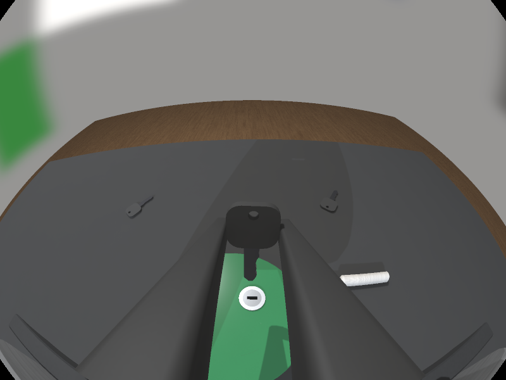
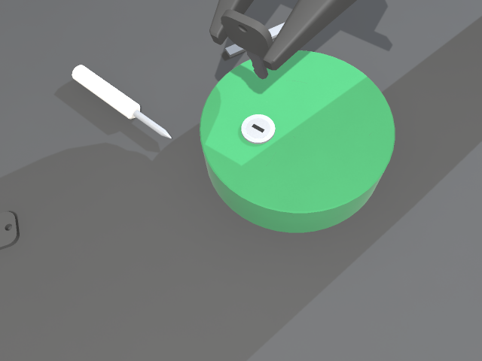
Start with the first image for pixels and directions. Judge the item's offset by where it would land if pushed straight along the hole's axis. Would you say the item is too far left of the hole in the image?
Yes
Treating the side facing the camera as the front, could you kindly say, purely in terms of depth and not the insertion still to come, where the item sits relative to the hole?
In front of it
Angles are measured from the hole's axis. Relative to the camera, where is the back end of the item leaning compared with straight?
Away from the camera
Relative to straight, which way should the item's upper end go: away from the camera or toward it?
Its upper end should go toward the camera.
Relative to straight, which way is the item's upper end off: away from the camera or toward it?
Its upper end is off away from the camera.
